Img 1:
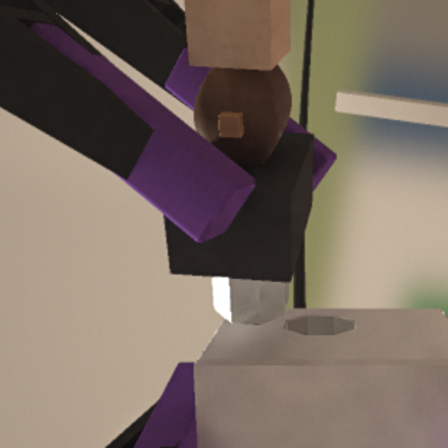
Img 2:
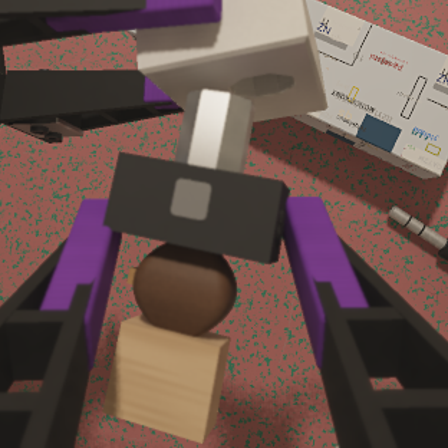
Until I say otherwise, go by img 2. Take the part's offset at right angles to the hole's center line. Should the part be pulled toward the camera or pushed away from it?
pushed
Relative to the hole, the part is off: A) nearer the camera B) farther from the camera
A
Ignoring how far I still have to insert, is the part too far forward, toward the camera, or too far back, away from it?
It's too far forward.
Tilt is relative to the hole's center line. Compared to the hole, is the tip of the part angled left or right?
Right.
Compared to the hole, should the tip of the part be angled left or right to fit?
Left.
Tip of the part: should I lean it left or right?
Left.
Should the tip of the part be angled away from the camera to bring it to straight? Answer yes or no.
yes
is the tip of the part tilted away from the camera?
no
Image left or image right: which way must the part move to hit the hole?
Image right
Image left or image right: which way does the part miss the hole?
Image left
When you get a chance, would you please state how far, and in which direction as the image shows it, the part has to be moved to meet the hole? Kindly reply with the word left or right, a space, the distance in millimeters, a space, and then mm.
right 8.1 mm
